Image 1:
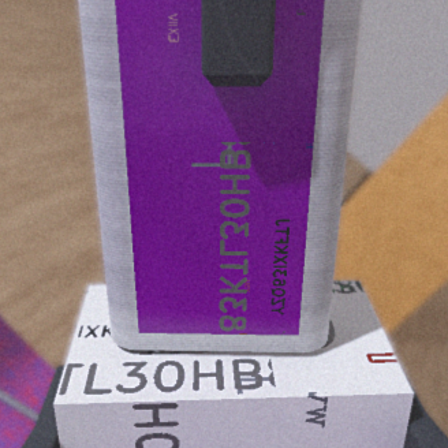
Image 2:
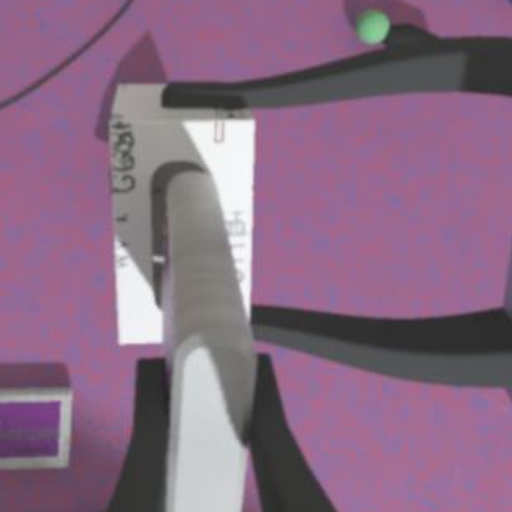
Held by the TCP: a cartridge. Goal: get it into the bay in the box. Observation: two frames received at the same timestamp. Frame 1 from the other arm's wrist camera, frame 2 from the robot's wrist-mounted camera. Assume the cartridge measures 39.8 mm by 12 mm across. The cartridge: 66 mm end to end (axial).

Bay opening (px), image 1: (225, 328)
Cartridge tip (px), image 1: (219, 334)
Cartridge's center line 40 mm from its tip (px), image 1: (220, 131)
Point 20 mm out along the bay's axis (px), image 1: (226, 236)
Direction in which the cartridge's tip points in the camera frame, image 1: [-0.01, 0.91, 0.42]
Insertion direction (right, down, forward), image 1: [-0.01, 0.91, 0.41]
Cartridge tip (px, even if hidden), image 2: (188, 246)
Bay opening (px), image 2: (180, 241)
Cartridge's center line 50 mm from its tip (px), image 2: (202, 381)
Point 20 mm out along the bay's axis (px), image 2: (182, 284)
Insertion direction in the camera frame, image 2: [-0.07, -0.31, 0.95]
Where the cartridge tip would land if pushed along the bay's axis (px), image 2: (188, 245)
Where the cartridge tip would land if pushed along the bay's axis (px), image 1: (219, 335)

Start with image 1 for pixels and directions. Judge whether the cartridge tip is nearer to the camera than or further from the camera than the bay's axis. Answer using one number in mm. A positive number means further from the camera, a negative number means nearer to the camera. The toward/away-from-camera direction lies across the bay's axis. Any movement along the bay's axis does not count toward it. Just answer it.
-2.1

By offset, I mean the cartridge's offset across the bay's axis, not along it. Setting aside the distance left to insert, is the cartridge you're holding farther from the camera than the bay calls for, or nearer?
Nearer

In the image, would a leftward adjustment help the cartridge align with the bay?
No

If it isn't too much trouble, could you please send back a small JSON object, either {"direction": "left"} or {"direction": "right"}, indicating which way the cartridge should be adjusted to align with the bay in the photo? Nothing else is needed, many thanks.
{"direction": "right"}

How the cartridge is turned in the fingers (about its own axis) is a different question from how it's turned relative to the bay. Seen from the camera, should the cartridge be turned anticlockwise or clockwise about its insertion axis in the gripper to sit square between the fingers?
Anticlockwise

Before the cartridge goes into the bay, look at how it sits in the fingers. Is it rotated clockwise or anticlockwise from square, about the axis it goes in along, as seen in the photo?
It's rotated clockwise from square.

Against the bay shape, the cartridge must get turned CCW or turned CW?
CCW

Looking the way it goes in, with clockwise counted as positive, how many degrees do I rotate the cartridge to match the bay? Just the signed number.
-4

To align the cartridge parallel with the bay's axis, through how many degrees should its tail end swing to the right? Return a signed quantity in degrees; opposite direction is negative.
0
